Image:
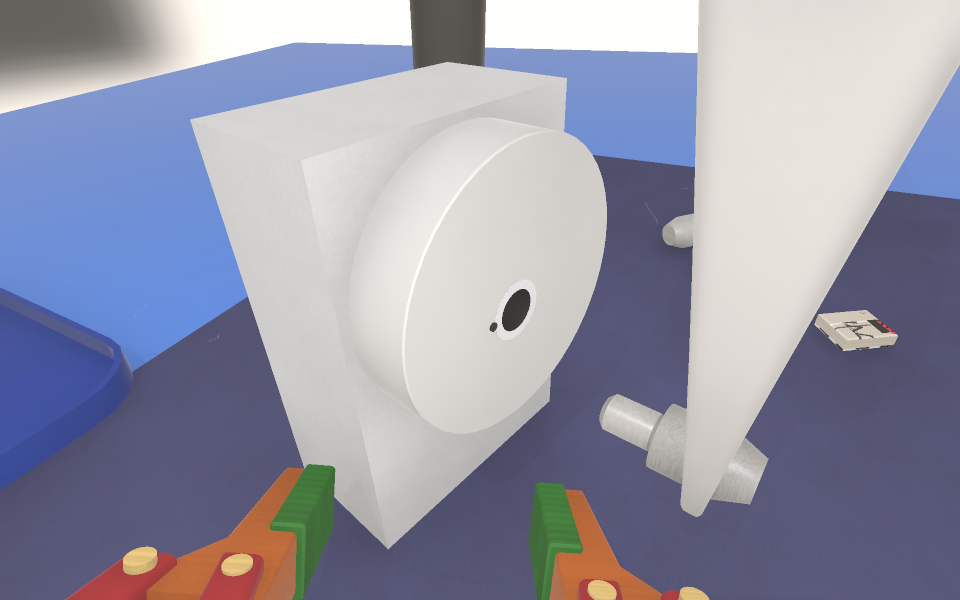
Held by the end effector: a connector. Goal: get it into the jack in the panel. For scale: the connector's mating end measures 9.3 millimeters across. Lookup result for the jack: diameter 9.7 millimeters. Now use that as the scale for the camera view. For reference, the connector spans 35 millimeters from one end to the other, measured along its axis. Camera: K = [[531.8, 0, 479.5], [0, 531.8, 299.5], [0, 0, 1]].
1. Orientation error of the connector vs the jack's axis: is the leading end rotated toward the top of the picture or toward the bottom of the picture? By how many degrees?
Down, 2.8°
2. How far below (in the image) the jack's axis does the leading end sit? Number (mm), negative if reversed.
11
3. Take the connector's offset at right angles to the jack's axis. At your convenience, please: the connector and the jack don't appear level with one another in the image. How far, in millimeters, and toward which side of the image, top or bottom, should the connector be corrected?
Toward the top, 11 mm
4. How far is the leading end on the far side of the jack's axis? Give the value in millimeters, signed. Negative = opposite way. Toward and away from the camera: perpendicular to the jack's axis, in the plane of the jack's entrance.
33
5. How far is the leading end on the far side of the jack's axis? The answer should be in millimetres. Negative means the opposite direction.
33
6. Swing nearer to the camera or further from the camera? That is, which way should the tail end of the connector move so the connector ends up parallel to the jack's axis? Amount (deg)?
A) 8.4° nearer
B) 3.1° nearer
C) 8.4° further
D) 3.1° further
B
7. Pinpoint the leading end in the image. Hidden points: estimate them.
(605, 409)
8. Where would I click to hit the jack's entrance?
(516, 310)
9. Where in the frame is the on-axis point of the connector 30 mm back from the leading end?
(733, 469)
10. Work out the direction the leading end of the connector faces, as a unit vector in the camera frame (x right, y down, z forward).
[-0.79, -0.32, 0.53]
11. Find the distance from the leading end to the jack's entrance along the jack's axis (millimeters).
16 mm
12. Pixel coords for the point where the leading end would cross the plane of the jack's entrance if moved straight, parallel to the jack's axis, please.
(552, 380)
